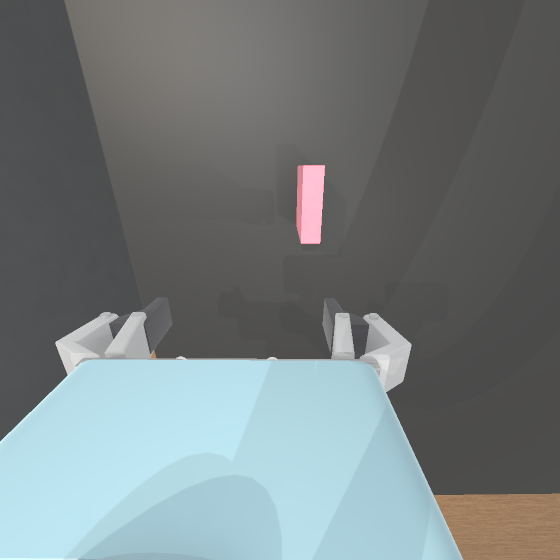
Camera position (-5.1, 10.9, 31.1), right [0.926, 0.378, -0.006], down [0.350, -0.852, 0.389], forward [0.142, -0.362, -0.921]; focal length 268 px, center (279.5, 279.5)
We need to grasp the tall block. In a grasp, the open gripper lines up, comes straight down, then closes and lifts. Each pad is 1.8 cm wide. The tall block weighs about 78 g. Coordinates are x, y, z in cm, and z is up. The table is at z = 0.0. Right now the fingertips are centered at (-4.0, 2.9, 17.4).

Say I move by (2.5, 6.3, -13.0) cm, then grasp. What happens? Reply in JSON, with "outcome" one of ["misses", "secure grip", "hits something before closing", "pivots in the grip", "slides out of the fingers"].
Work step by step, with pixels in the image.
Open fingertips: (262, 199) and (355, 200)
Their height above the table: 4.4 cm
Way in: clear.
The fingers overlap it by 3.6 cm from their tips.
Width at the pads: 1.8 cm
Once gripped, the pads press on it head-on.
Weight: about 78 g
Center of mass: (307, 200), 0.1 cm horizontally from the middle of where it's gripped
The pads can hold that.
Answer: {"outcome": "secure grip"}

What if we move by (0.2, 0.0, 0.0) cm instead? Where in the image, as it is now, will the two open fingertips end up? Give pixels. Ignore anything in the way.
(174, 312) and (327, 313)

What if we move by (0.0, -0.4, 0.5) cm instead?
(165, 320) and (321, 321)

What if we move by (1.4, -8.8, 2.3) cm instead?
(146, 448) and (287, 449)

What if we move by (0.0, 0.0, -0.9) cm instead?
(175, 304) and (321, 305)

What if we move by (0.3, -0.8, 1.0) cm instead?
(165, 333) and (324, 334)

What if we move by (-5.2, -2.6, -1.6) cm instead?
(91, 305) and (229, 305)

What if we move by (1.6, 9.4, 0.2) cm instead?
(249, 159) and (444, 159)

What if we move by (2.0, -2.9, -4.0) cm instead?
(206, 324) and (322, 324)
